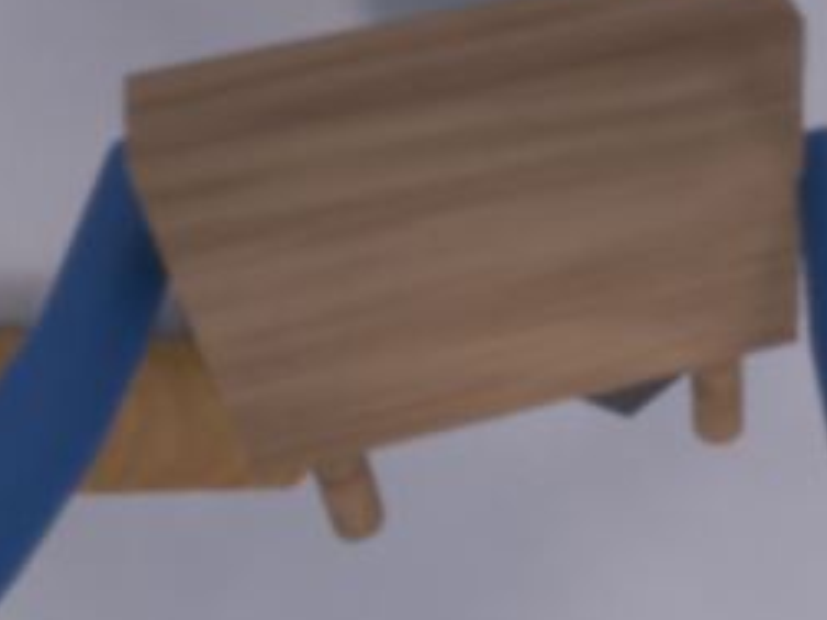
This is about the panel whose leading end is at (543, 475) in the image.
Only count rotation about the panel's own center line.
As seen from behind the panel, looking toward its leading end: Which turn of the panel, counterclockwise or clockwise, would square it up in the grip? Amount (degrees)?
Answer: 16 degrees clockwise
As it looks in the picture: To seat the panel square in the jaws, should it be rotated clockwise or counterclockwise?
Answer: clockwise
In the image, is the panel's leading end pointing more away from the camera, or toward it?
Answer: away
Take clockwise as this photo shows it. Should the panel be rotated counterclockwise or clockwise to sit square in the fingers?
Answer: clockwise
